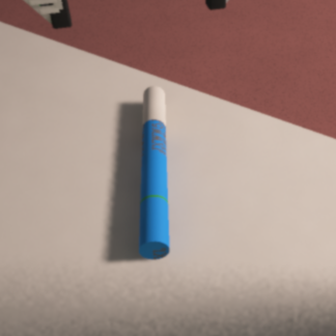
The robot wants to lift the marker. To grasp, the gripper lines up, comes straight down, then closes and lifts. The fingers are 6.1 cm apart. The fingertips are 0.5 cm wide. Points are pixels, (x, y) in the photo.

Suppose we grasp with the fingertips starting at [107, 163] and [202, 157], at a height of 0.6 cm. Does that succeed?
Yes.
